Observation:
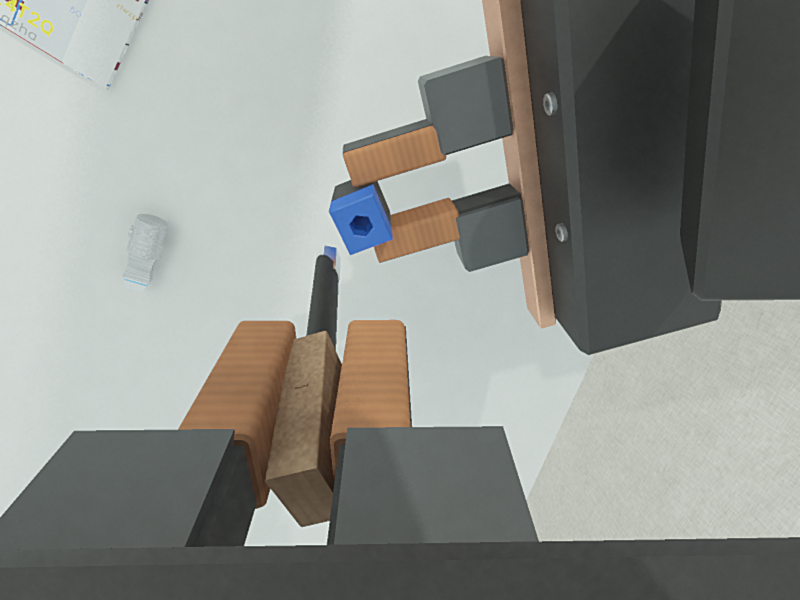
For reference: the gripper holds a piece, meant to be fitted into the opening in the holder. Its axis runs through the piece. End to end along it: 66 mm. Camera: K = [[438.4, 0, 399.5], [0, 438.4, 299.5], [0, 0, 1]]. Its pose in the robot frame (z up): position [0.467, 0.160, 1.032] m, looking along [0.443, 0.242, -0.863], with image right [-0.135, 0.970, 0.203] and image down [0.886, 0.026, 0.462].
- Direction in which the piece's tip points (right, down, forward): [-0.09, -0.57, 0.82]
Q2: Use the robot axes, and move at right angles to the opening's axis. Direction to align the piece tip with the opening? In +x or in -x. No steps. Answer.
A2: -x
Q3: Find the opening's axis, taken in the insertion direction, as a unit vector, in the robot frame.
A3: [-0.08, 0.14, -0.99]
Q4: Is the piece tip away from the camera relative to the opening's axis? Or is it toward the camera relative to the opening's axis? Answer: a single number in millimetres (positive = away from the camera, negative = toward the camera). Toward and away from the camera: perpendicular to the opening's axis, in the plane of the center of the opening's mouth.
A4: +4
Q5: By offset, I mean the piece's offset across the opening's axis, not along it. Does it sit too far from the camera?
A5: Yes.
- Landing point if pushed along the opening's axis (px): (332, 236)
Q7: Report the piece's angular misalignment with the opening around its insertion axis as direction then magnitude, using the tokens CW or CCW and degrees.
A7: CW 6
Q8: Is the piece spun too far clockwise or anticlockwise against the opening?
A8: clockwise
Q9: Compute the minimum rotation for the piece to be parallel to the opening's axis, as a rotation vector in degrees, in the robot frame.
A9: [3, -3, -1]
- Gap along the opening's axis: 12 mm
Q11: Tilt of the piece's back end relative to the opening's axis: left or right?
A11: Right
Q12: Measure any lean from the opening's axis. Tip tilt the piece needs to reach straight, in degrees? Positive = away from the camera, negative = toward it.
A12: +3°
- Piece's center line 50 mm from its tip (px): (316, 406)
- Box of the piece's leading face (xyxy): [317, 244, 340, 264]
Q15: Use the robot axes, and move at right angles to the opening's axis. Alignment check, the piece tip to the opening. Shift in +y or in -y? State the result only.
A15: +y
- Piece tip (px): (328, 255)
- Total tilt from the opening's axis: 4 deg
